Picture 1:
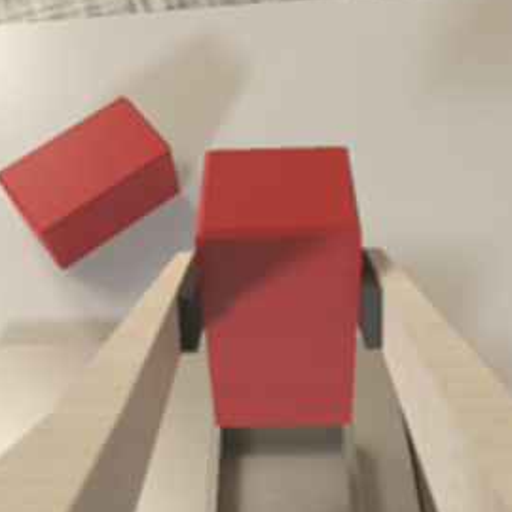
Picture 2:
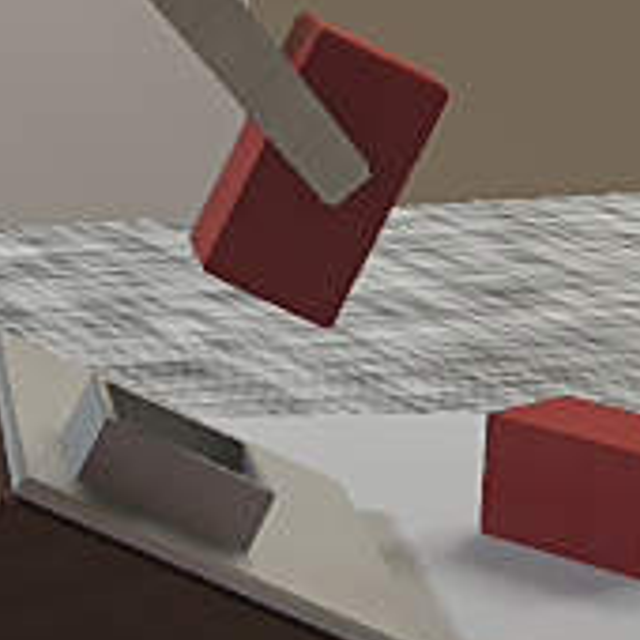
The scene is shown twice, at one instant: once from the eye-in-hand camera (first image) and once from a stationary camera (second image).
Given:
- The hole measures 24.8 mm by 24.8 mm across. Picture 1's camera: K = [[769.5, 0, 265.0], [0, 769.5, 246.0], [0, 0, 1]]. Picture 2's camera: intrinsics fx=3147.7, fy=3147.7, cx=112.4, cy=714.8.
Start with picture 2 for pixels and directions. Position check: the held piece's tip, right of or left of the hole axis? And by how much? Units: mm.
right, 0.3 mm
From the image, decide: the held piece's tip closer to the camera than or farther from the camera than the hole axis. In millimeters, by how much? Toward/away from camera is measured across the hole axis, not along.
closer, 0.3 mm
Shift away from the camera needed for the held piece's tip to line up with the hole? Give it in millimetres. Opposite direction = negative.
0.3
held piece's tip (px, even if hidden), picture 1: [282, 378]
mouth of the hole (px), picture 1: [282, 468]
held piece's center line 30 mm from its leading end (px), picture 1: [278, 239]
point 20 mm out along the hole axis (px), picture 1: [280, 398]
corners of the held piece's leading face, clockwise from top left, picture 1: [226, 338], [335, 335], [345, 423], [221, 426]
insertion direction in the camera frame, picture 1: [0.03, 0.78, 0.62]
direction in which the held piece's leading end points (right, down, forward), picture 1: [0.03, 0.79, 0.62]
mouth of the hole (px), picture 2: [182, 431]
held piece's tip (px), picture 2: [256, 287]
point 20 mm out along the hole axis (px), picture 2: [240, 315]
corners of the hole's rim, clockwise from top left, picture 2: [104, 379], [244, 443], [263, 484], [117, 419]
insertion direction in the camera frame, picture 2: [-0.43, 0.86, 0.27]
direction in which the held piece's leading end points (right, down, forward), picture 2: [-0.43, 0.86, 0.27]
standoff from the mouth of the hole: 25.0 mm
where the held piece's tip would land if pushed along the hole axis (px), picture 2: [184, 432]
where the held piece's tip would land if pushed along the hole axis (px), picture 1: [284, 466]
